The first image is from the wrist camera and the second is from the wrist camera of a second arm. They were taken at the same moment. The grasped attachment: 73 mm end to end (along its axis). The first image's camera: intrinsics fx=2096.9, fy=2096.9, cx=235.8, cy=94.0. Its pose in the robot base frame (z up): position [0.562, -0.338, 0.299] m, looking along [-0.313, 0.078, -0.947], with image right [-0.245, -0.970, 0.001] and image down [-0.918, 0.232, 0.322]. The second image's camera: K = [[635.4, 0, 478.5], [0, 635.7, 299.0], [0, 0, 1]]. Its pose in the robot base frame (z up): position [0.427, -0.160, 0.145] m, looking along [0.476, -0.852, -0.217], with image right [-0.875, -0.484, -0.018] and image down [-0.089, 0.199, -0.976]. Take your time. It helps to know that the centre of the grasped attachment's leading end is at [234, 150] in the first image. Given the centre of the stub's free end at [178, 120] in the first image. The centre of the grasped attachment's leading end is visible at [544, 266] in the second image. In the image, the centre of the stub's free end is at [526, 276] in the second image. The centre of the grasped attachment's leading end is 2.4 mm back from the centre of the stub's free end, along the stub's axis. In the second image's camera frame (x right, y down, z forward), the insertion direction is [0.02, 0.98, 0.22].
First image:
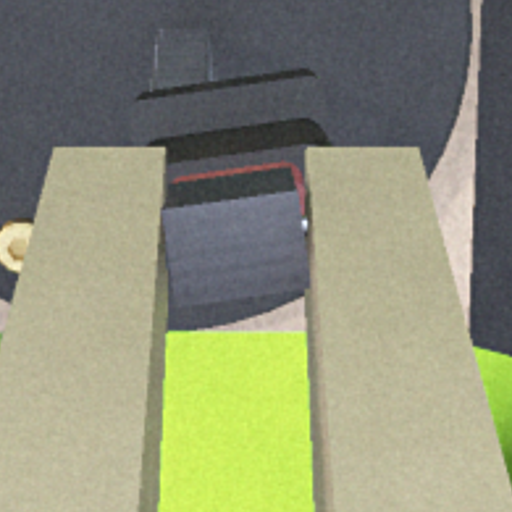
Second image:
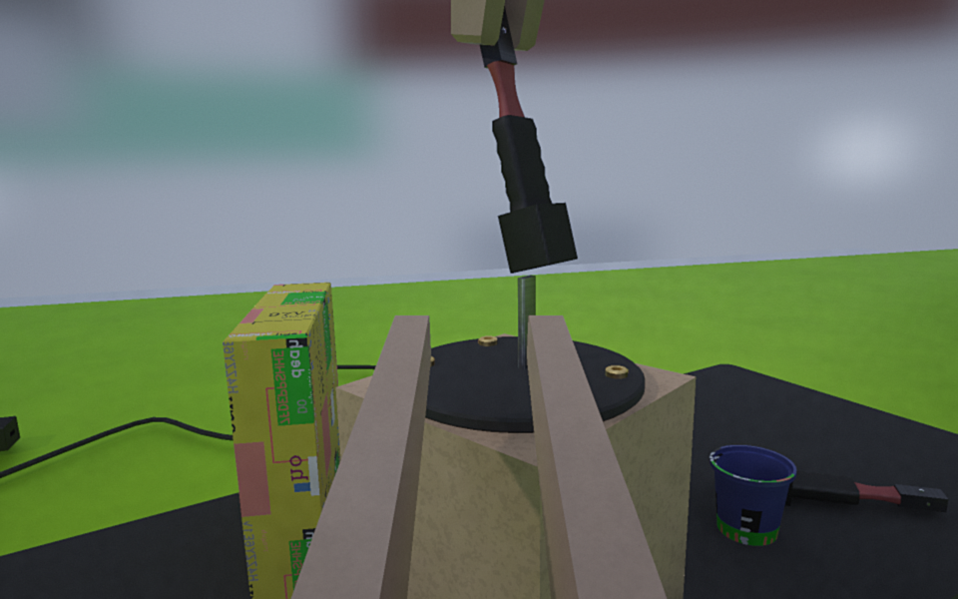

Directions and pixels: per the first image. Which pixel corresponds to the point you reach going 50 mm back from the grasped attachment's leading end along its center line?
[235, 207]
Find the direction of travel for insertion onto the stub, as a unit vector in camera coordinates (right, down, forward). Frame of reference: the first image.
[0.00, -0.32, 0.95]
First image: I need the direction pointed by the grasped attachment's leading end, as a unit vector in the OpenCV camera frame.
[0.00, -0.05, 1.00]
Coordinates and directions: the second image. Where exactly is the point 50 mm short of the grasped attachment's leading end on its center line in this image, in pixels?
[506, 89]
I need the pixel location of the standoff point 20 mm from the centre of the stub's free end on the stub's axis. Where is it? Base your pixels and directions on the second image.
[526, 203]
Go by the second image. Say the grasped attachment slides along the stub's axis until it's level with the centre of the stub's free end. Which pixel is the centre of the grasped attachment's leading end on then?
[544, 275]
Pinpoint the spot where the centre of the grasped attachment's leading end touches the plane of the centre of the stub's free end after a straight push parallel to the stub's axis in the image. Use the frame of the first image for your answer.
[234, 141]
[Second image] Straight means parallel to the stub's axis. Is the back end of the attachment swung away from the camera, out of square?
Yes
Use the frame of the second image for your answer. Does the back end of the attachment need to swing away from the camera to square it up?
No
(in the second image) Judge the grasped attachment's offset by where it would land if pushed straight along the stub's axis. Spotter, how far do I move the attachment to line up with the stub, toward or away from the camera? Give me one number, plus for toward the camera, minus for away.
+2.9 mm
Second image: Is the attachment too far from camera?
Yes
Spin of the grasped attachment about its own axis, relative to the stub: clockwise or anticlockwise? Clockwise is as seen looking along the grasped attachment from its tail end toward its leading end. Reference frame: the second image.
Anticlockwise
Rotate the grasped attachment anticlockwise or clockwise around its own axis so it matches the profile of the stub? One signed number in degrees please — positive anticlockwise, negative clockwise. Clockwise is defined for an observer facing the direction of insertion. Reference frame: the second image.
-8.1
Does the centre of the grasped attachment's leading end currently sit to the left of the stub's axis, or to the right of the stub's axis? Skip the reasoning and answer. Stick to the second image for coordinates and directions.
Right
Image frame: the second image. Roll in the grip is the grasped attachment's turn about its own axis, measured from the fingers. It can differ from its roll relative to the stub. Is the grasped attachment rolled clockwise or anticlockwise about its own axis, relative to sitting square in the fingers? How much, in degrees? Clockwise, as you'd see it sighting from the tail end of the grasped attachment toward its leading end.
Anticlockwise, 8.2 degrees
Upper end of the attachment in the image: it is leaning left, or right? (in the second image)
left
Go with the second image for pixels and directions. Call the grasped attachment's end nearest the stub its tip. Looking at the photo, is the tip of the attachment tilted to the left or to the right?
To the right.
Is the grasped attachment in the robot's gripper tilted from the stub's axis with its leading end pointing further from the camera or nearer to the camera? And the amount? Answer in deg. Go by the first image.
Further, 15.8 degrees
